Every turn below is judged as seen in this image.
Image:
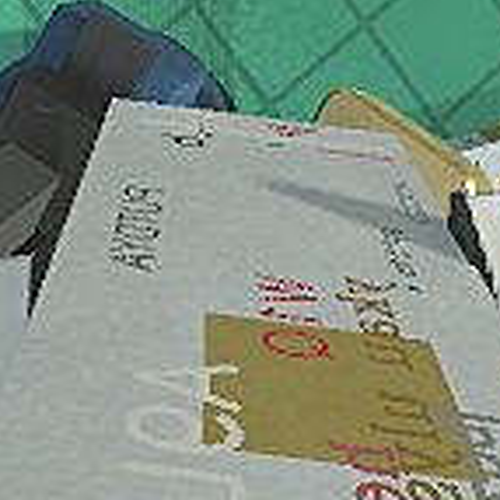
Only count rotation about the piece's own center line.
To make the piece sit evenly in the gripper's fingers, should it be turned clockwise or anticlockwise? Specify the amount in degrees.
anticlockwise, 14°

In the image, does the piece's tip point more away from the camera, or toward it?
away

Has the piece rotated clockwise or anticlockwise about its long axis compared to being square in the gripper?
clockwise
